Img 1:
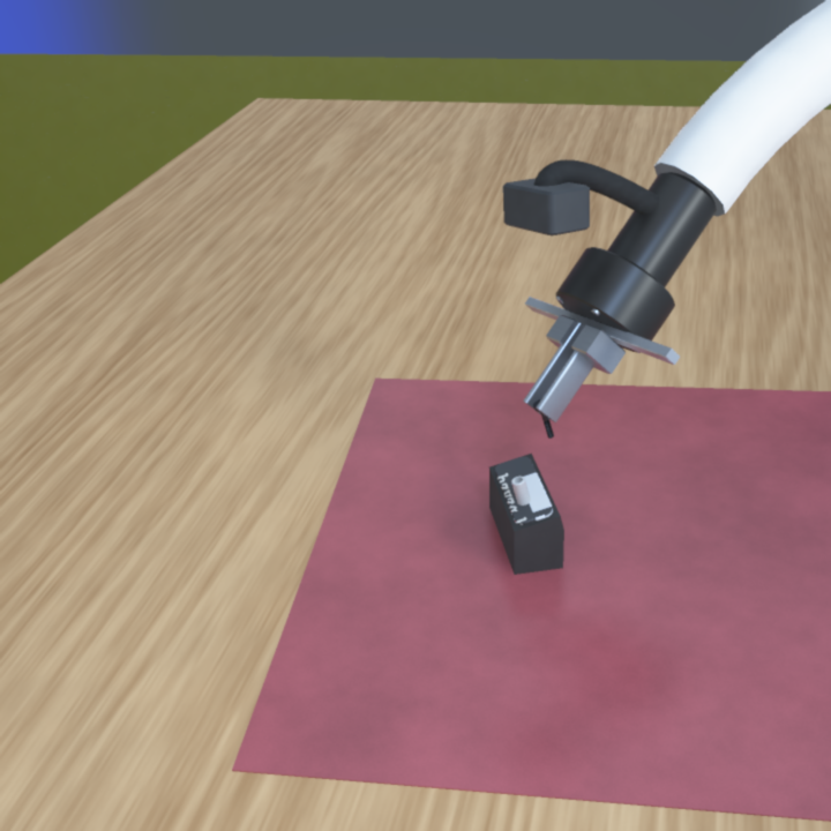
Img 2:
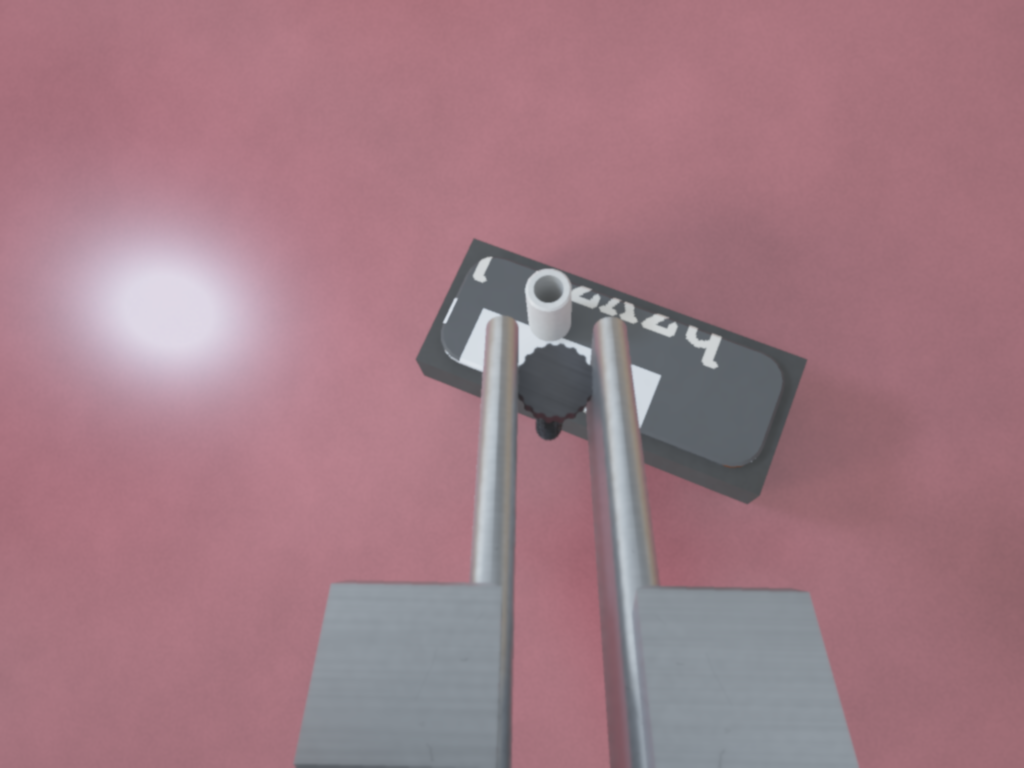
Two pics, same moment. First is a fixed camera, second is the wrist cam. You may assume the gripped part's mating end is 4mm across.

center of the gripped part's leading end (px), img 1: (551, 436)
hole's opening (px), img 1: (518, 480)
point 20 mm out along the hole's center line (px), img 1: (510, 453)
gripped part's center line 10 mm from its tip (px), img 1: (547, 422)
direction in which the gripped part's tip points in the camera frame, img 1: [0.30, 0.83, 0.47]
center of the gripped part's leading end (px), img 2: (548, 428)
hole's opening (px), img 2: (548, 289)
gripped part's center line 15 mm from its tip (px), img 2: (552, 400)
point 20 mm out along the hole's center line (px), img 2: (546, 236)
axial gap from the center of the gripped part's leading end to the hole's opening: 14.4 mm
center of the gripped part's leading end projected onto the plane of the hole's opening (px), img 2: (549, 449)
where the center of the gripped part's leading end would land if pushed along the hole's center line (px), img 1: (556, 456)
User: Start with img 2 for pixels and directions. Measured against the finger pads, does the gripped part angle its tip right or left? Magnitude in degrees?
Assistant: 0 degrees
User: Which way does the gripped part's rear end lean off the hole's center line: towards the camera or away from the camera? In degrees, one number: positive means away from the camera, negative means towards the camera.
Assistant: 0
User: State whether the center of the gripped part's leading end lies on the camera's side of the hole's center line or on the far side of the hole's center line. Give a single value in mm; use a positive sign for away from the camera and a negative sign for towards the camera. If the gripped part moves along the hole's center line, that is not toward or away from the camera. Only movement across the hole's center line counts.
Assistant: -28.9
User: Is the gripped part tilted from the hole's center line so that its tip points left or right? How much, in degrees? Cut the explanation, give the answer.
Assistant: 3 degrees left
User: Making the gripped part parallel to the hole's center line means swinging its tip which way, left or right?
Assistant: right
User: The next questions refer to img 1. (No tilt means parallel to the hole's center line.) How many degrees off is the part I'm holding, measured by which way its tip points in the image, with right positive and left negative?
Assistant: 2°
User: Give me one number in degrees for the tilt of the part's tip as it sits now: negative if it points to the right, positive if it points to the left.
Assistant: -2°
